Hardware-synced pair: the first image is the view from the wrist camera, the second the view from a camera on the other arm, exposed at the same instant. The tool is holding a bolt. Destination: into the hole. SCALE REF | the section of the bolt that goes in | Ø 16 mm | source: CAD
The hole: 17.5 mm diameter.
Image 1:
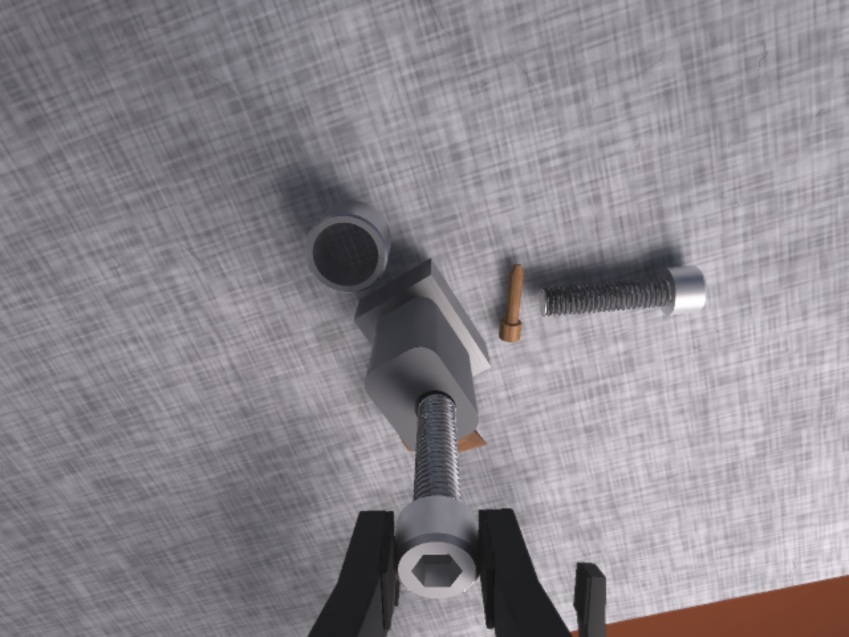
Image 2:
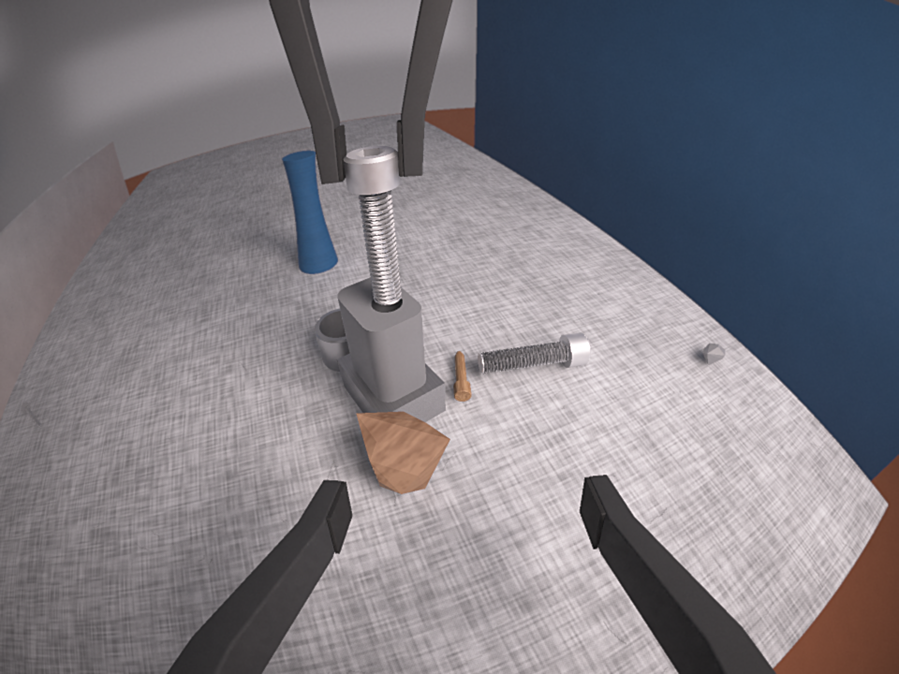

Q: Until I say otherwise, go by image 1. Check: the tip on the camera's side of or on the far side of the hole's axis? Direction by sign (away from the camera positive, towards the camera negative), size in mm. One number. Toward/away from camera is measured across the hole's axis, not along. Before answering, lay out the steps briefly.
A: Image 1: tip at (436, 409), hole at (435, 408)
Image 2: tip at (387, 297), hole at (386, 302)
Let g be the gap along the axis, d the offset away from image 1's camera, and s the offset to the right in image 1
s ≈ 0.8 mm
In image 1 it looks 0.6 mm out along the axis: 0.55 g + 0.84 d = 0.6
In image 2 it looks 3.1 mm out along the axis: 0.81 g - 0.59 d - 0.05 s = 3.1
Solving: g = 3.0 mm, d = -1.2 mm
Final answer: -1.2
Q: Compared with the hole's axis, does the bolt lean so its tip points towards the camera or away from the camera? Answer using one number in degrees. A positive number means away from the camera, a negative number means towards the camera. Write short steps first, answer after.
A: If it were straight, the bolt would be seen about 33° from end-on
It's seen about 33° from end-on
Its rear end leans 33 - 33 = 0°
Final answer: 0
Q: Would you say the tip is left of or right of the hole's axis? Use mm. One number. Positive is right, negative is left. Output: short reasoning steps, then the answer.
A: Tip at (436, 409), hole at (435, 408)
Gap along the axis ≈ 3.0 mm
Pushed straight in, it lands at (436, 405)
Its miss has a component of 1.8 px right
Scale that way ≈ 2.38 px/mm
Offset = 1.8 / 2.38 = 0.8 mm
Final answer: 0.8
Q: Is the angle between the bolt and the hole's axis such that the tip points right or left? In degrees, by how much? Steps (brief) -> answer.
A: Tip at (436, 409)
50 mm back along its center line: (436, 493)
If it were straight, that would be at (439, 493)
The difference has a component of 2.4 px left
At about 3.03 px/mm, that's 2.4 / 3.03 = 0.8 mm
Its rear end leans asin(0.8 / 50) = 1° that way, so its tip points right
Final answer: Right, 1°
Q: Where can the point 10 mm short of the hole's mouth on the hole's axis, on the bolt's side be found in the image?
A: (435, 421)
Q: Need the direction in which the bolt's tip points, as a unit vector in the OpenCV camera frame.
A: [0.02, -0.40, 0.92]
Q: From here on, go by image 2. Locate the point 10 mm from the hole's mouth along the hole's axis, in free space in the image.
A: (385, 287)
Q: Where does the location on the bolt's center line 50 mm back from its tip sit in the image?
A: (377, 213)
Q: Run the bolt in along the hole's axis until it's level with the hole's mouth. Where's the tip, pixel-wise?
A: (388, 301)
